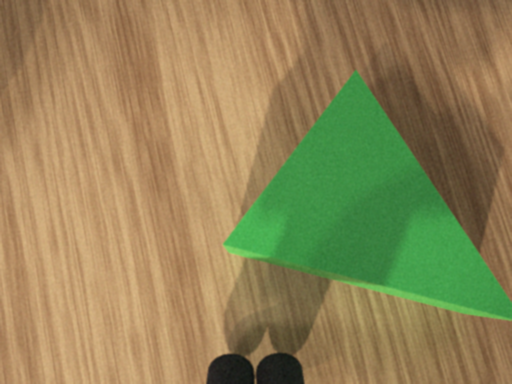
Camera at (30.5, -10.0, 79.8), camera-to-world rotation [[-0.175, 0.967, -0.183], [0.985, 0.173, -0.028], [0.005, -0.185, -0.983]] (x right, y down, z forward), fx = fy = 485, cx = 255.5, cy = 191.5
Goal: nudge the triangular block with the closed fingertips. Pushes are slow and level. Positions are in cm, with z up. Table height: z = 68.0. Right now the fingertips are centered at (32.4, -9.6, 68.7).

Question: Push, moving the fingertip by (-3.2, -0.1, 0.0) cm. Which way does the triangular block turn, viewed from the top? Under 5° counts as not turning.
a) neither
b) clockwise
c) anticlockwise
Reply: b
